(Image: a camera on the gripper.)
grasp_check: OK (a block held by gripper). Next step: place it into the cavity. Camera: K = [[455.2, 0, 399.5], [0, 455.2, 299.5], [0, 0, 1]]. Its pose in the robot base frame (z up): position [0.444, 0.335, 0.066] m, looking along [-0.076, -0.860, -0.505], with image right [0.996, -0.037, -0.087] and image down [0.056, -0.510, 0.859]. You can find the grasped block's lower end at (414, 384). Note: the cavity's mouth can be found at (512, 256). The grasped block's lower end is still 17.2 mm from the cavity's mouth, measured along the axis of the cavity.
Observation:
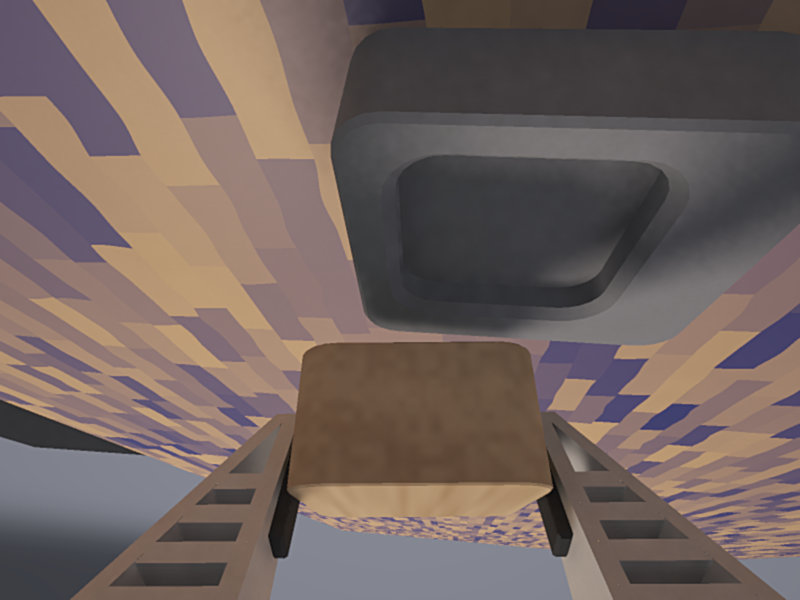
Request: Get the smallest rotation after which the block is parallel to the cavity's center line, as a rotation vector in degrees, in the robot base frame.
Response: [1, -5, 0]

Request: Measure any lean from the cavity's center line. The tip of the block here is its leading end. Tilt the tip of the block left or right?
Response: Right

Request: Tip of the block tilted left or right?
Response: Left

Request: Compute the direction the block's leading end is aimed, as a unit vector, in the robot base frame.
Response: [-0.09, -0.01, -1.00]

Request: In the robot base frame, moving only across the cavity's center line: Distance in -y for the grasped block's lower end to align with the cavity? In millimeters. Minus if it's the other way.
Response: -17.9

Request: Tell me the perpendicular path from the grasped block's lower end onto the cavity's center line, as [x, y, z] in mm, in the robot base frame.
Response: [15.4, 17.9, 0.0]

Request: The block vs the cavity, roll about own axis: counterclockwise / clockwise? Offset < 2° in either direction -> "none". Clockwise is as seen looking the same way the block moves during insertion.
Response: none

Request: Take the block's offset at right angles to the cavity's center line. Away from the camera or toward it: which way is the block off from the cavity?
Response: away

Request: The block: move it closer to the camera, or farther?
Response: Closer
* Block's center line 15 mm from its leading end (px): (416, 469)
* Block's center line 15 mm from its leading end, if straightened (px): (408, 469)
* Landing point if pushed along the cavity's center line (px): (420, 304)
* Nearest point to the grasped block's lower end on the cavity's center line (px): (517, 350)
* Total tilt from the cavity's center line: 5°
